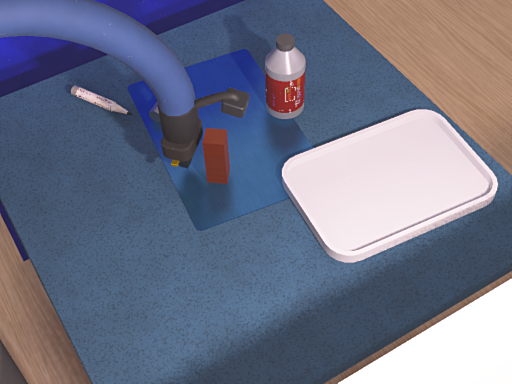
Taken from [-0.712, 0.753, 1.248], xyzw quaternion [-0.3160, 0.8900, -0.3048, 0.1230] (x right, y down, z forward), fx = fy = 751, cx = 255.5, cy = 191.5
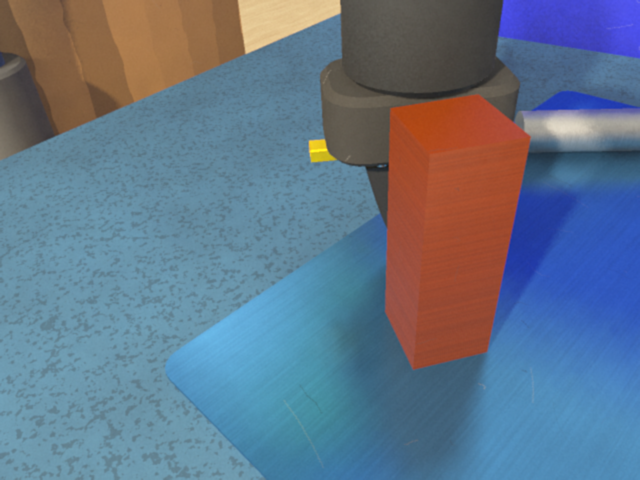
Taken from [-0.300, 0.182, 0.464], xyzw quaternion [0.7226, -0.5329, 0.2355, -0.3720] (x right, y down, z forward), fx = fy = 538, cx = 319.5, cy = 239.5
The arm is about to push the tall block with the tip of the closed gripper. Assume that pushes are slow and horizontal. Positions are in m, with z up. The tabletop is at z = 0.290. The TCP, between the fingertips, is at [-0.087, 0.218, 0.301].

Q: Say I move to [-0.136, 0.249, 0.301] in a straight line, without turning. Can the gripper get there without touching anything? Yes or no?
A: No
